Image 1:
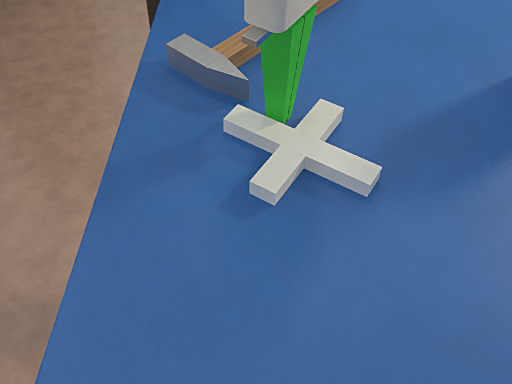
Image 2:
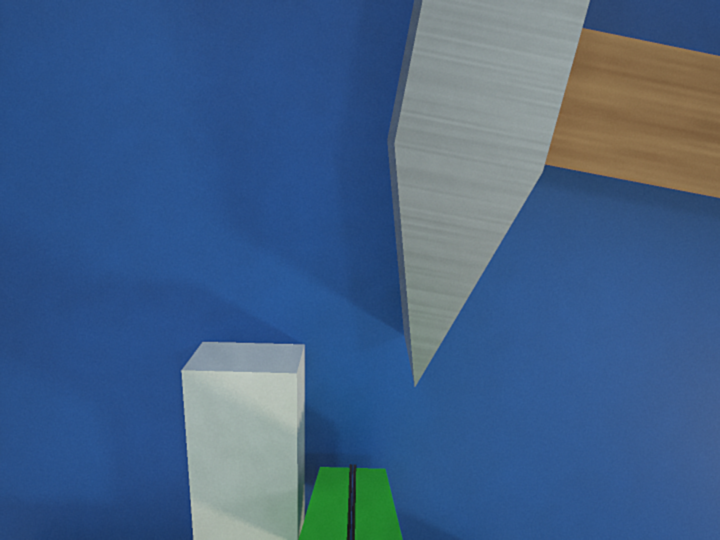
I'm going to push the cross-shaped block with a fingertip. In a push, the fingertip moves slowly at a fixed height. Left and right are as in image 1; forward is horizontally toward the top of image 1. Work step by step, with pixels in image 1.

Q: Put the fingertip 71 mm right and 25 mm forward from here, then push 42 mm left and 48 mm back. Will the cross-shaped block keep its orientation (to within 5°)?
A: Center of mass: (299, 148)
Path: (355, 101) to (313, 137)
The line of the push goes through the center of mass.
That leaves almost no lever to turn it.
Answer: Yes
